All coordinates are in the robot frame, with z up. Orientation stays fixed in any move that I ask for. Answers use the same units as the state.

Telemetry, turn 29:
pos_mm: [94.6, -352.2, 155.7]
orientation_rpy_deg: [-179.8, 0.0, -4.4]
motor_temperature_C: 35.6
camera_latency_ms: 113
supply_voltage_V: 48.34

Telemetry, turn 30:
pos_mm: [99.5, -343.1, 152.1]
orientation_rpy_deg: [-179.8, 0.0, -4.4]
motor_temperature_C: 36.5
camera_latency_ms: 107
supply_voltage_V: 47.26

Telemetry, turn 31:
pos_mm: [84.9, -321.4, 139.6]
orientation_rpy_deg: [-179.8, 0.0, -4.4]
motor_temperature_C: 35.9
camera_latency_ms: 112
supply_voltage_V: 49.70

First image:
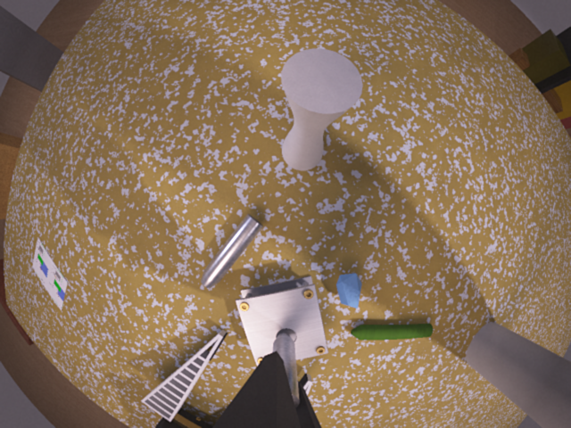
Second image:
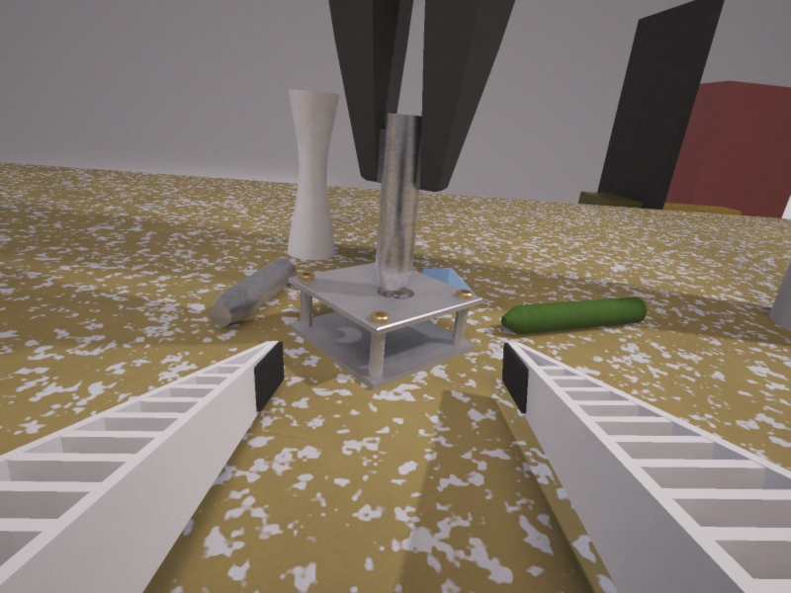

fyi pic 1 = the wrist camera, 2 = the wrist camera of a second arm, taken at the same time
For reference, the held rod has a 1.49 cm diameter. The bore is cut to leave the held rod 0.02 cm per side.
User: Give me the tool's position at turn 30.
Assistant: [99.5, -343.1, 152.1]
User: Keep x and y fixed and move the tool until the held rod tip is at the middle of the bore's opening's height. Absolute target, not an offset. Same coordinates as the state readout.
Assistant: [84.9, -321.4, 137.0]
